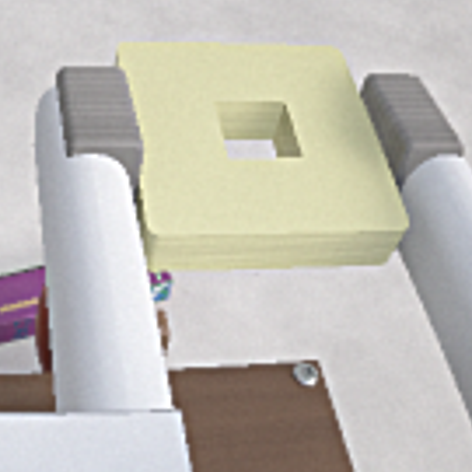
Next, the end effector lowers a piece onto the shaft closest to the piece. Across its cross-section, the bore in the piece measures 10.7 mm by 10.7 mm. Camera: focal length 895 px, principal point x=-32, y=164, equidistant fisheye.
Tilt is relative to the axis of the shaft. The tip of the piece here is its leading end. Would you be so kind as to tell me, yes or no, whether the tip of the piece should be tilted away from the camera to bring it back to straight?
No
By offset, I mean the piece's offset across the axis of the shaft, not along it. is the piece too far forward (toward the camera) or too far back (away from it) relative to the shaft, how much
too far forward, 7.4 mm
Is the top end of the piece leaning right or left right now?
Right
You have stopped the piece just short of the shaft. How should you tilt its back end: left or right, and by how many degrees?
Left, 3.0°
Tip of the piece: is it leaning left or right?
Left.
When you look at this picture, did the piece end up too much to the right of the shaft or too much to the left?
right
